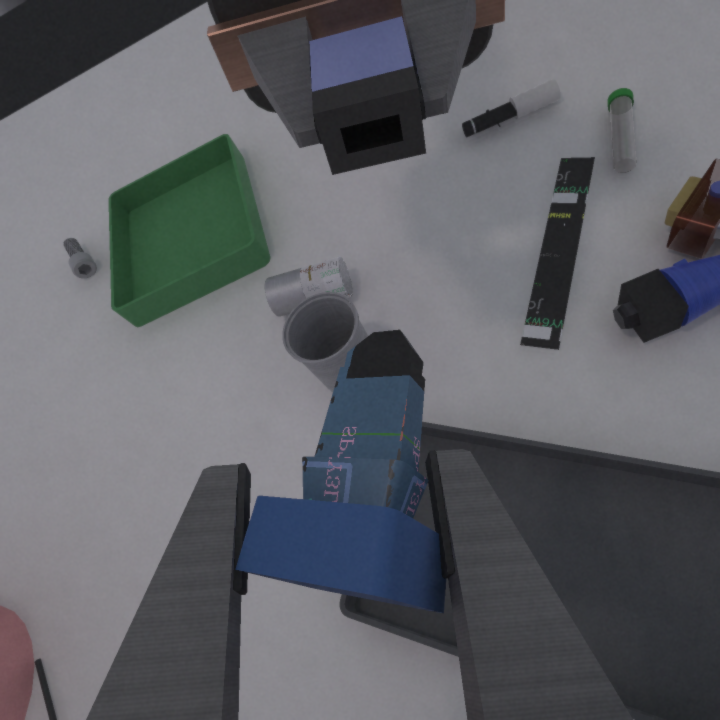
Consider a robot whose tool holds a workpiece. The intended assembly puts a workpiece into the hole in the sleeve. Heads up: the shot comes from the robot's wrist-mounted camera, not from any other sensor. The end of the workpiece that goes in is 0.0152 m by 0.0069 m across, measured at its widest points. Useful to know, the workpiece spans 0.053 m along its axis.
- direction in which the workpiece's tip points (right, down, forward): [0.18, -0.88, 0.43]
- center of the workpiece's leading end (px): (389, 334)
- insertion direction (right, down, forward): [-0.07, -0.85, 0.52]
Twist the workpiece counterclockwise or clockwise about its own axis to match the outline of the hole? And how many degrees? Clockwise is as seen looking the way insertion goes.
16° clockwise
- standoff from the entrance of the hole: 68.5 mm
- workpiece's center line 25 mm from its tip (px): (369, 442)
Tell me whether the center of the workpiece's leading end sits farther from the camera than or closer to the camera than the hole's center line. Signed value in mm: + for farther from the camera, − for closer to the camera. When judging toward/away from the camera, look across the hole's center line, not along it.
+1.2
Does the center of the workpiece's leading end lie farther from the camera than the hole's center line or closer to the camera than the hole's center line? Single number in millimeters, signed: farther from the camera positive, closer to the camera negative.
+1.2
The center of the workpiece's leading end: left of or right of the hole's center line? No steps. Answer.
left
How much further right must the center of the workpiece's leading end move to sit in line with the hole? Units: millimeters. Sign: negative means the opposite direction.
+2.3
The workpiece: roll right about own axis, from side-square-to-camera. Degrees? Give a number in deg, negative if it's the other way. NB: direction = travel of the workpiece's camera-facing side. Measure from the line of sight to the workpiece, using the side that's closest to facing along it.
-30
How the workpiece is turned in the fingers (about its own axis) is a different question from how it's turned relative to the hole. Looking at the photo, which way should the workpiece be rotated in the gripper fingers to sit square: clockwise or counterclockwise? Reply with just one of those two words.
clockwise
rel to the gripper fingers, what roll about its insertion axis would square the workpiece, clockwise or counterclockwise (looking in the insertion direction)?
clockwise
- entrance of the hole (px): (372, 134)
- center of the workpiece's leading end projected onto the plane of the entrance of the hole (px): (364, 139)
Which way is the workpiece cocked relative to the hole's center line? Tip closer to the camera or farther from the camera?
closer
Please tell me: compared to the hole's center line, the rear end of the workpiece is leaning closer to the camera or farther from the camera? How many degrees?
4° farther
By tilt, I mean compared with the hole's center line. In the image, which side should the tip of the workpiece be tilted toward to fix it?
Left
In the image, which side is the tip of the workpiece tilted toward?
Right
